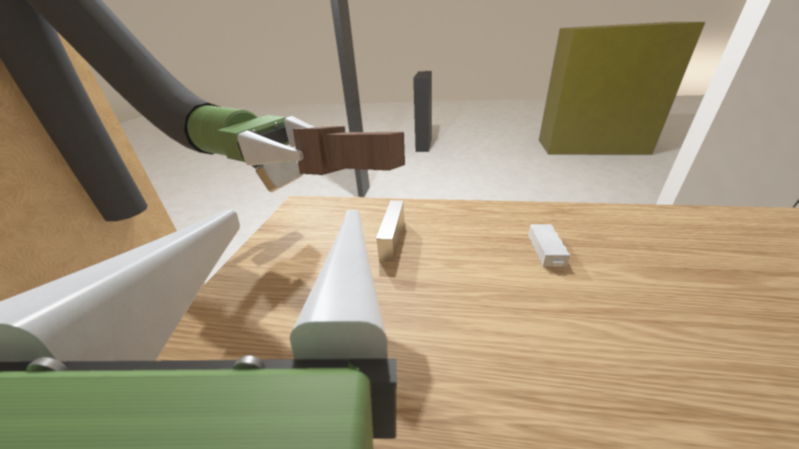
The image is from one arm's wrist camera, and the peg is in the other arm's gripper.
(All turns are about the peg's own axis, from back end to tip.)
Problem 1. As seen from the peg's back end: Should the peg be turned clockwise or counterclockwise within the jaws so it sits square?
Clockwise
